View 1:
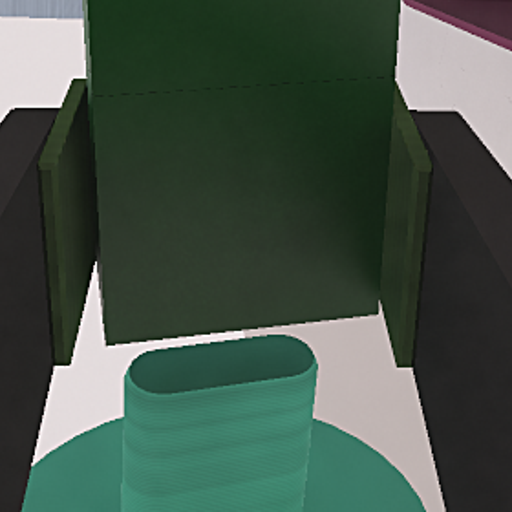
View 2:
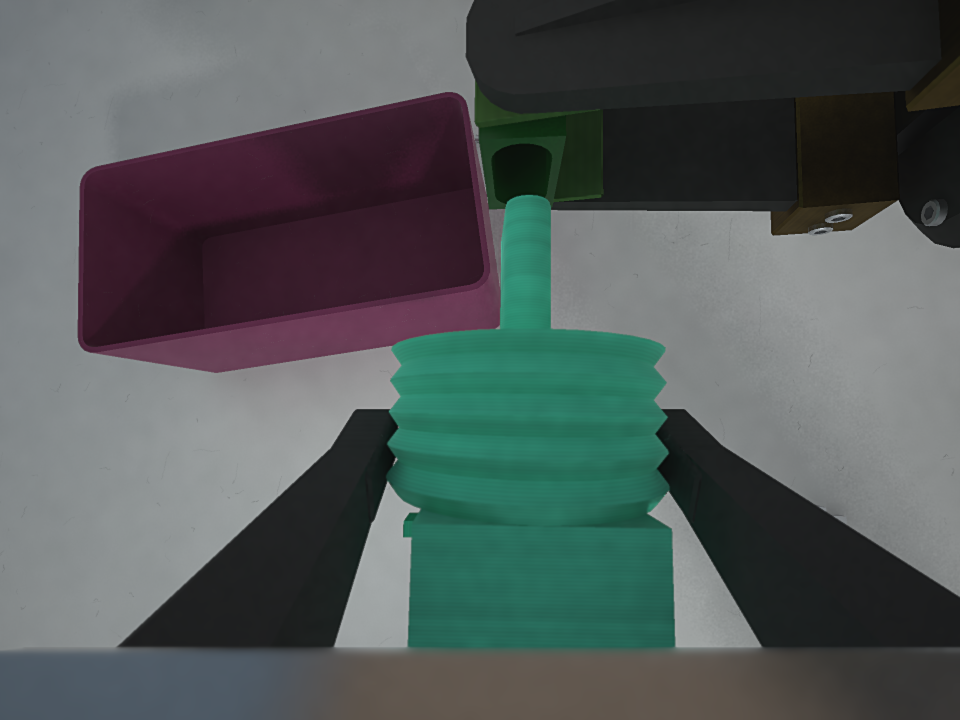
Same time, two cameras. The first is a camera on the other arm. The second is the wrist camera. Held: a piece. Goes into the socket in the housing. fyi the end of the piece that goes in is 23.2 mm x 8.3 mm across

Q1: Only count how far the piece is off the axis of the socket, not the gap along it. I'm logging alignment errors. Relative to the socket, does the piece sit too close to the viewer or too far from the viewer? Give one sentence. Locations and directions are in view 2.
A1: It sits too close to the viewer.
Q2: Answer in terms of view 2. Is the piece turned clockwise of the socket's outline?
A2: Yes.
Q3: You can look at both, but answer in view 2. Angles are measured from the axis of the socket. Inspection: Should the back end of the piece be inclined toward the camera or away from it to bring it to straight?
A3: The back end should be inclined 2.8° away from the camera.
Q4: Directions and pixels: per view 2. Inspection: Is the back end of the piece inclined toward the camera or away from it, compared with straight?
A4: The back end is inclined 2.8° toward the camera.
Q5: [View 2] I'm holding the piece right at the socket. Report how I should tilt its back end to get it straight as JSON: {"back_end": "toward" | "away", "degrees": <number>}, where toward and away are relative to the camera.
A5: {"back_end": "away", "degrees": 2.8}
